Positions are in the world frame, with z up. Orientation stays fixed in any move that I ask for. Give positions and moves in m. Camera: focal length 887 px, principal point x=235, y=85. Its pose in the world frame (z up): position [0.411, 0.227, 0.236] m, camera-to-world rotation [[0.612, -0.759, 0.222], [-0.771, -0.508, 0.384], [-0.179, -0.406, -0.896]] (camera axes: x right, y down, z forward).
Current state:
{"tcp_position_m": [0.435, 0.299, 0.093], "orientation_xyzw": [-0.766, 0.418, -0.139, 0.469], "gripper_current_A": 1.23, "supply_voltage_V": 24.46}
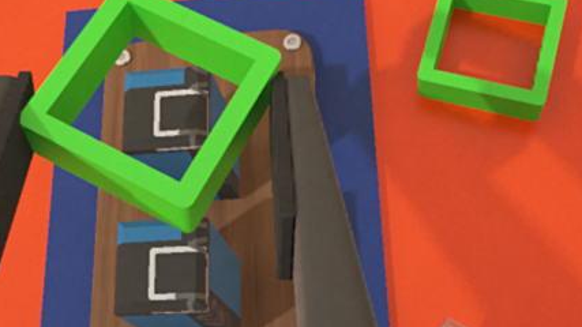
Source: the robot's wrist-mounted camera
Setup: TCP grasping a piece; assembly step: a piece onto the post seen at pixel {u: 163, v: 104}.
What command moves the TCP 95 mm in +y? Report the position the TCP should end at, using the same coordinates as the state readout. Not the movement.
[0.435, 0.394, 0.093]

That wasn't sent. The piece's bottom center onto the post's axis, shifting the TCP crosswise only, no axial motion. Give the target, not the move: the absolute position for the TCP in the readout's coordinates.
[0.444, 0.318, 0.093]
